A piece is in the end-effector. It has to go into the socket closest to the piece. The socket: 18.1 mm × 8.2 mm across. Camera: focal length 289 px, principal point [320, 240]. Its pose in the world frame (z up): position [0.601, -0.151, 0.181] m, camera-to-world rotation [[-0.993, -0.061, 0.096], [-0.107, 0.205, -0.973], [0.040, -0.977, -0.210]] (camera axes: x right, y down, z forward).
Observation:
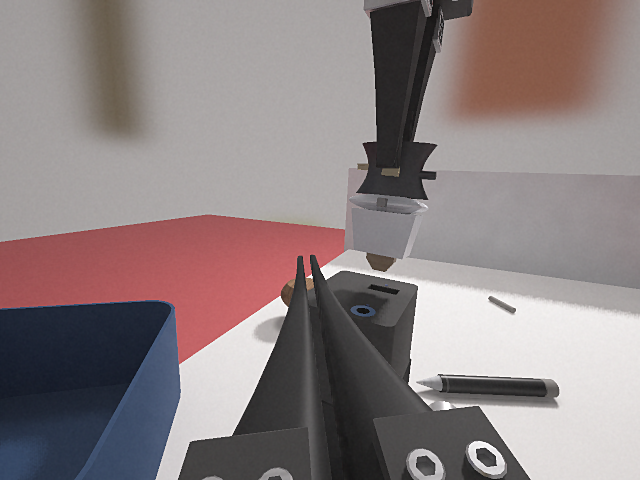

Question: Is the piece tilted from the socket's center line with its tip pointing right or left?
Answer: Left
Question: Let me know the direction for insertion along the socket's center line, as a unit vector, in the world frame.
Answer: [0.00, 0.00, -1.00]
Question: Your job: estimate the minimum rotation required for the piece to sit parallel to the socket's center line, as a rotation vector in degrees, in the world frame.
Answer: [-5, 4, 0]
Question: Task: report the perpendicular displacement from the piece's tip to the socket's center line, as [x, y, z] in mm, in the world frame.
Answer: [-3.1, 1.2, 0.0]
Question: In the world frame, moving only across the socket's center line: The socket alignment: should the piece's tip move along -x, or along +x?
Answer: -x
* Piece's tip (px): [379, 270]
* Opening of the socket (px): [383, 289]
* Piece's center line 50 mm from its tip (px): [391, 188]
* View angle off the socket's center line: 69°
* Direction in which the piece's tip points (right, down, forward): [-0.11, 0.98, 0.14]
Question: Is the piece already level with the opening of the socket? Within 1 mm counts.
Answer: No
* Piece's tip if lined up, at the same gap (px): [384, 271]
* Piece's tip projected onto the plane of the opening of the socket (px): [377, 288]
